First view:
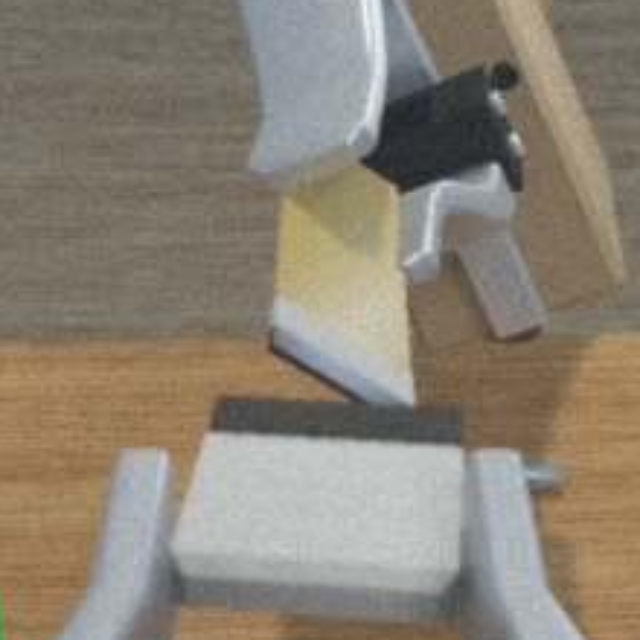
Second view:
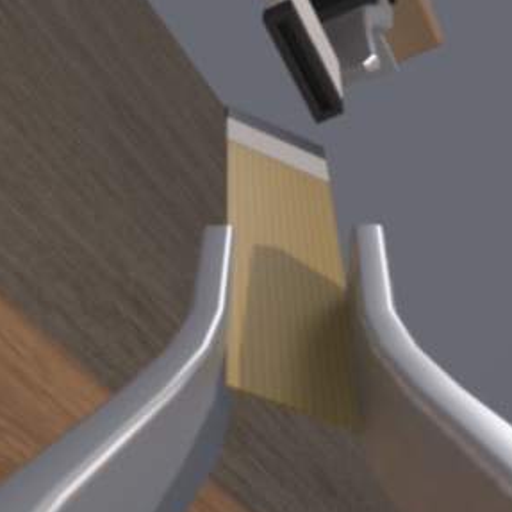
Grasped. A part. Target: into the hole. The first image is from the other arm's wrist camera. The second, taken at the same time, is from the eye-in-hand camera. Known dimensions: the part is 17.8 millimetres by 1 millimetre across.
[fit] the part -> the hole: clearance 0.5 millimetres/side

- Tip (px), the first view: (343, 390)
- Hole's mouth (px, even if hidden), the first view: (339, 426)
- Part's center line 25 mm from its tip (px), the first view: (343, 271)
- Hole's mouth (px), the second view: (304, 68)
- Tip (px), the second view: (274, 128)
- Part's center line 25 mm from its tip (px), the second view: (283, 224)
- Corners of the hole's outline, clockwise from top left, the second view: (275, 25), (286, 20), (331, 109), (321, 113)
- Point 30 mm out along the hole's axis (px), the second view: (306, 153)
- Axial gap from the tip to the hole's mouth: 15.6 mm
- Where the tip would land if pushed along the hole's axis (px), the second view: (276, 86)
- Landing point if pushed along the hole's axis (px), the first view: (328, 480)
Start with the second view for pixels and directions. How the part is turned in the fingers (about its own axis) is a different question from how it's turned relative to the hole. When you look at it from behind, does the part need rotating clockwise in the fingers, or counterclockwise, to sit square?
counterclockwise
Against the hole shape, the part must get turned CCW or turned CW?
CW
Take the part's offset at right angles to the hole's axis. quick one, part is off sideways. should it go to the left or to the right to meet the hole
to the right
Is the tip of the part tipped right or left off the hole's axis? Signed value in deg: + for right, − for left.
-3.4
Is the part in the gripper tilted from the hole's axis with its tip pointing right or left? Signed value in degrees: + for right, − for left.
-3.4
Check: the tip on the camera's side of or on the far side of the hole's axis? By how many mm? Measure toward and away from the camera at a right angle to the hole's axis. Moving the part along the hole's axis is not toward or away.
3.5 mm to the far side
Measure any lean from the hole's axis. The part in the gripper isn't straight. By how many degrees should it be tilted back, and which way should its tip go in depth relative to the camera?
4.0°, tip away from the camera
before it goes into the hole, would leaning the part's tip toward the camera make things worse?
yes
